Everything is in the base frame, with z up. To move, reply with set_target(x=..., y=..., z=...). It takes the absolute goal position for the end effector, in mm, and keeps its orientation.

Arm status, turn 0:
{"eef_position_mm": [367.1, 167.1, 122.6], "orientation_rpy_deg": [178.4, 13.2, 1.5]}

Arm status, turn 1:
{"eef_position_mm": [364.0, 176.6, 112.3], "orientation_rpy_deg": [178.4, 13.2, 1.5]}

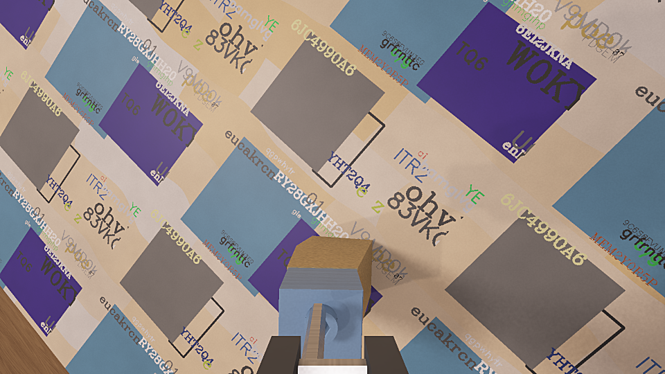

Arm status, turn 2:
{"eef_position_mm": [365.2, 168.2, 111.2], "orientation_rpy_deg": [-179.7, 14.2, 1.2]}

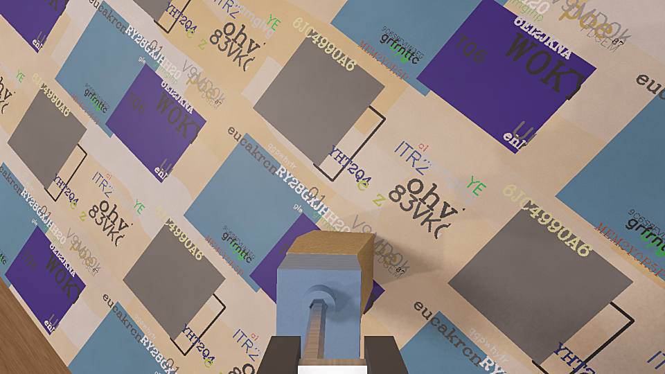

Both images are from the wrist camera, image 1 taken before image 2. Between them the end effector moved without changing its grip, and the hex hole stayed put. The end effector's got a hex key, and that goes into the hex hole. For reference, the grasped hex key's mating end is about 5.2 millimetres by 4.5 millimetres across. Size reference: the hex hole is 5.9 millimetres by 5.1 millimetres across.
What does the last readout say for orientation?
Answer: [-179.7, 14.2, 1.2]
